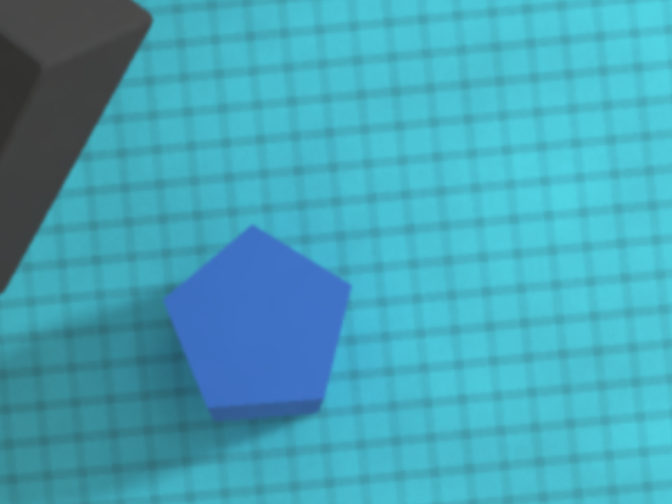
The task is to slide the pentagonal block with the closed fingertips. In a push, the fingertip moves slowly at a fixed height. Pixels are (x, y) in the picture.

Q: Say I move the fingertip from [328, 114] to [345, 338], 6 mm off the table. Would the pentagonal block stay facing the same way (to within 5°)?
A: No.
